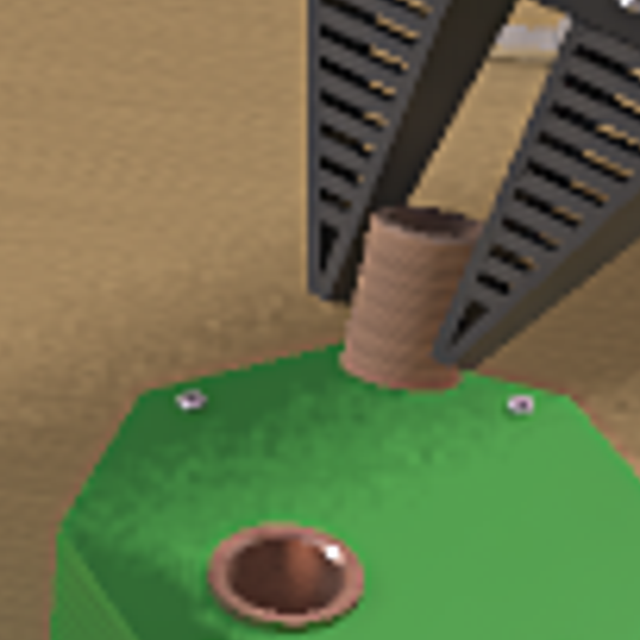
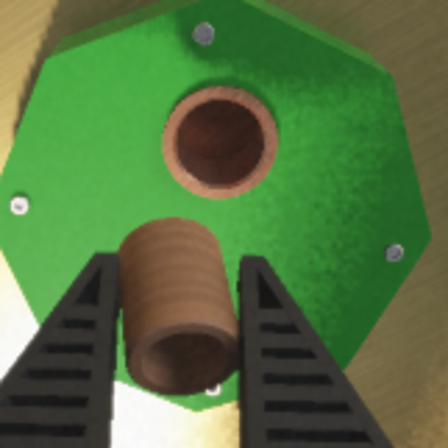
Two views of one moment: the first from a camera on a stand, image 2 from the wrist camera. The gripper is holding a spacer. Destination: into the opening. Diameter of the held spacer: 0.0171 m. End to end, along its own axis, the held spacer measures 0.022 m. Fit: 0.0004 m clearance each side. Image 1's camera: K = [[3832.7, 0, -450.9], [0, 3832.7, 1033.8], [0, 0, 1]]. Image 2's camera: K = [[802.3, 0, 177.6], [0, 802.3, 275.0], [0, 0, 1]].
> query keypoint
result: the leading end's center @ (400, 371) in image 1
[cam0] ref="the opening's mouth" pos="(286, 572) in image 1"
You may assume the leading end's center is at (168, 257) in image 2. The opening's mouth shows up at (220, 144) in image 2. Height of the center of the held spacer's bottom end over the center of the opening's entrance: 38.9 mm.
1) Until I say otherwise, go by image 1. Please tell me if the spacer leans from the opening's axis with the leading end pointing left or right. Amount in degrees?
Left, 3°
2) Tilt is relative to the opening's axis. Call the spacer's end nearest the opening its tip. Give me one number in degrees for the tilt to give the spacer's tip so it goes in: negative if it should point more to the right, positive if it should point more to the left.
-3°
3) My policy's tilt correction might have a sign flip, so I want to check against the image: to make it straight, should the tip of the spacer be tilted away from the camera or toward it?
The tip should be tilted away from the camera.
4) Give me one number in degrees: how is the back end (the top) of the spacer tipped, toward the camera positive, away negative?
-19°
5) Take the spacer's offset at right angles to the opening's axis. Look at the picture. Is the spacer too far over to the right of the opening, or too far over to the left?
right
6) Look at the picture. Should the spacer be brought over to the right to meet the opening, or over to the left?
left
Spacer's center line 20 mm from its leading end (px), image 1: (430, 237)
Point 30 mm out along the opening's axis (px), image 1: (308, 415)
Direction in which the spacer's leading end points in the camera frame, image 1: [-0.10, 0.87, 0.48]
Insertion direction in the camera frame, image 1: [0.03, 0.68, 0.73]
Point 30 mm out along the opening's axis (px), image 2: (226, 195)
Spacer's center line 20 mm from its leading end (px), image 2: (183, 350)
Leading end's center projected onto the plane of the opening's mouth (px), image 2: (172, 179)
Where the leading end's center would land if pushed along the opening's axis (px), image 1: (367, 578)
